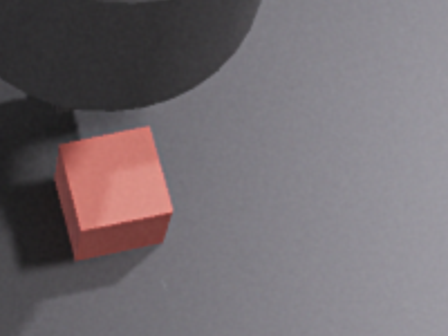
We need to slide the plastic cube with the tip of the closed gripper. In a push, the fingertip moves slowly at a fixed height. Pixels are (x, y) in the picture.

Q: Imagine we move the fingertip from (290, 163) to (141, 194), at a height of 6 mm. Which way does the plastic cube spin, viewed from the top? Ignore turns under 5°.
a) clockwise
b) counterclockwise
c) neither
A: c
